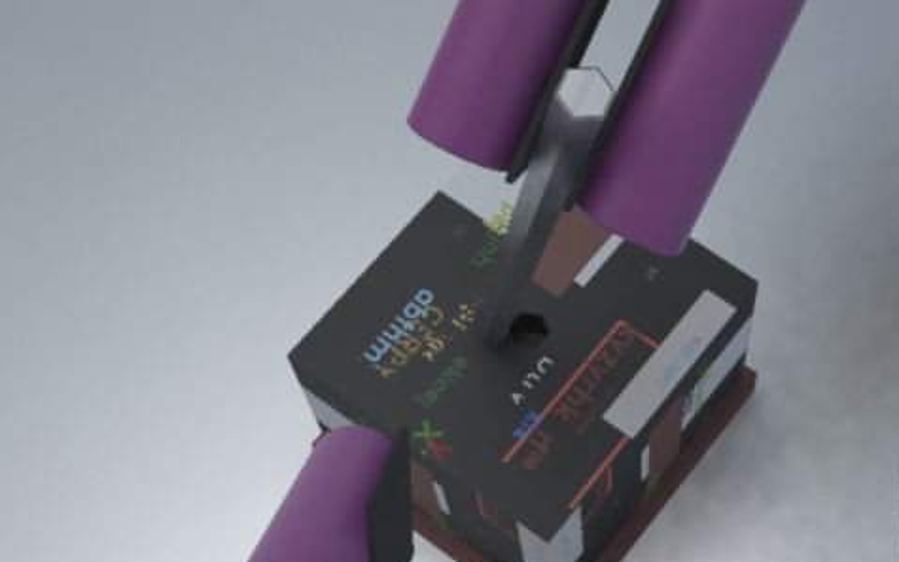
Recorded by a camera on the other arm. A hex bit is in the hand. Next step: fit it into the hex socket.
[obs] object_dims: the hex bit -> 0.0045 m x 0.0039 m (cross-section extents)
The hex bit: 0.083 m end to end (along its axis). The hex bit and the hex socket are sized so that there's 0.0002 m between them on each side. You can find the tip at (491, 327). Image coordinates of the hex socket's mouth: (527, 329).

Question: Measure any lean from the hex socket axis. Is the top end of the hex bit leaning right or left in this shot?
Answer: Right.
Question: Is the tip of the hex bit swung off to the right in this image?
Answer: No.
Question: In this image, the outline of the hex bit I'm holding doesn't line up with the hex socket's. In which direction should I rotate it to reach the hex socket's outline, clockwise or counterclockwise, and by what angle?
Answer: Clockwise, 14°.
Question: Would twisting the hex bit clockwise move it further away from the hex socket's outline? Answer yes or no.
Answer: No
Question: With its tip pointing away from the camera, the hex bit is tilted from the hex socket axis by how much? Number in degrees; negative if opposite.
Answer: 16
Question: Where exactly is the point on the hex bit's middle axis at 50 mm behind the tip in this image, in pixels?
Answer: (535, 217)
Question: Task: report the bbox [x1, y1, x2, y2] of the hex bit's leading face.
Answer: [473, 310, 508, 343]
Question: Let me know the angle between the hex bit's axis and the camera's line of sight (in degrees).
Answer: 12°
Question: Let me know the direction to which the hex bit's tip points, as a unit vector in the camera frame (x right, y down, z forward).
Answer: [-0.18, 0.15, 0.97]
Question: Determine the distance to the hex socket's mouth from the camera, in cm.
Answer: 19.3 cm
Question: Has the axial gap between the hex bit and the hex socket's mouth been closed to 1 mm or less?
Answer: yes
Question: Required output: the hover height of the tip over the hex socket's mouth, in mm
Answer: 0.8 mm
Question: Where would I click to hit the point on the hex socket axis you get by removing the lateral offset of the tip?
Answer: (527, 326)
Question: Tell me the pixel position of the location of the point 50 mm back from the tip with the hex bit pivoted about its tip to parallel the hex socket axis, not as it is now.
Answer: (450, 87)
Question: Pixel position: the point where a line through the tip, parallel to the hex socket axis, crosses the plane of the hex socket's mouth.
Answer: (491, 330)
